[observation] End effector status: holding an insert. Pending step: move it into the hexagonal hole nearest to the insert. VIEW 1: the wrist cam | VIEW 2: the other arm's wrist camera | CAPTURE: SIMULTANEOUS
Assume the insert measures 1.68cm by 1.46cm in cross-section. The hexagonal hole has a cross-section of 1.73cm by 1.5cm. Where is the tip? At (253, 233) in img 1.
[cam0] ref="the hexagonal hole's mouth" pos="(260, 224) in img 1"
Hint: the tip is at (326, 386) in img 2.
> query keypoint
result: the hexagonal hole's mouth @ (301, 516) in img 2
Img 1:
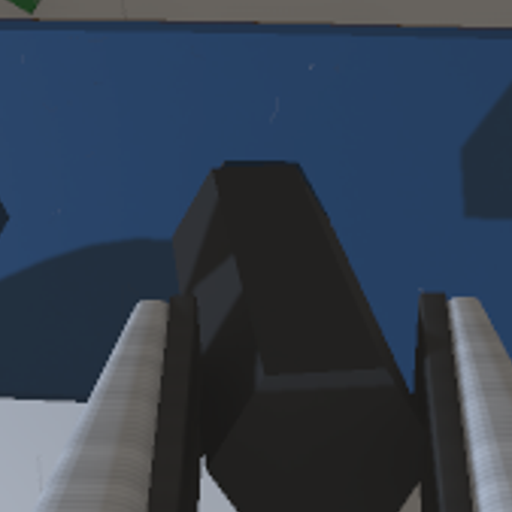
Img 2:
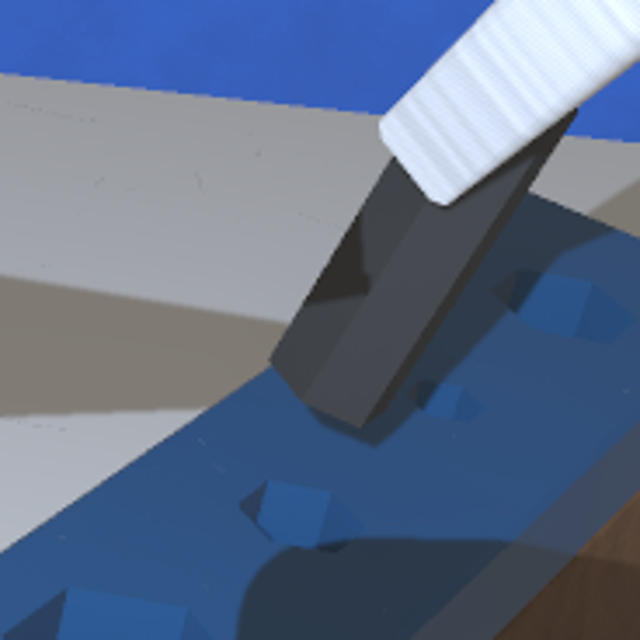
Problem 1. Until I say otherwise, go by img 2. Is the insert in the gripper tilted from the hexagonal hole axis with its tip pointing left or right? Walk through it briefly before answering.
Tip at (326, 386)
20 mm back along its center line: (407, 258)
If it were straight, that would be at (365, 245)
The difference has a component of 43.5 px right
At about 8.21 px/mm, that's 43.5 / 8.21 = 5.3 mm
Its rear end leans asin(5.3 / 20) = 15° that way, so its tip points left
Answer: Left
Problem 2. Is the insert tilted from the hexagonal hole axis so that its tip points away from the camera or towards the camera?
Towards
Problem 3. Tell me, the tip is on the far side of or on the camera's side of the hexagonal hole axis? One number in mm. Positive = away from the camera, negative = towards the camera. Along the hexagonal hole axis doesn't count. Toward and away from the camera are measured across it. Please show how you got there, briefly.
Tip at (326, 386), hexagonal hole at (301, 516)
Gap along the axis ≈ 19.1 mm
Pushed straight in, it lands at (291, 511)
Its miss has a component of 1.8 px away from the camera
Scale that way ≈ 3.93 px/mm
Offset = 1.8 / 3.93 = 0.5 mm
Answer: 0.5
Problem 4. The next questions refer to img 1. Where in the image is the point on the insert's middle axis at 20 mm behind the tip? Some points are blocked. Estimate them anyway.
(278, 313)
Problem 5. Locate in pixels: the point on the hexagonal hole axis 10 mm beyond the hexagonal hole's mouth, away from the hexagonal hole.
(256, 235)
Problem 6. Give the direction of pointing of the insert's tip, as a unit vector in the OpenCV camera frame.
[-0.13, -0.28, 0.95]
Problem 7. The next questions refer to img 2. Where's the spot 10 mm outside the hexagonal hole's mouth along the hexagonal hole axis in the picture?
(319, 451)
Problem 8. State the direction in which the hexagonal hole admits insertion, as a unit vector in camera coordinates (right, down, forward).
[-0.19, 0.81, 0.56]
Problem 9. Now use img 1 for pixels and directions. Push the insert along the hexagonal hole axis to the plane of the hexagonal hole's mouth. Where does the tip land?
(259, 211)
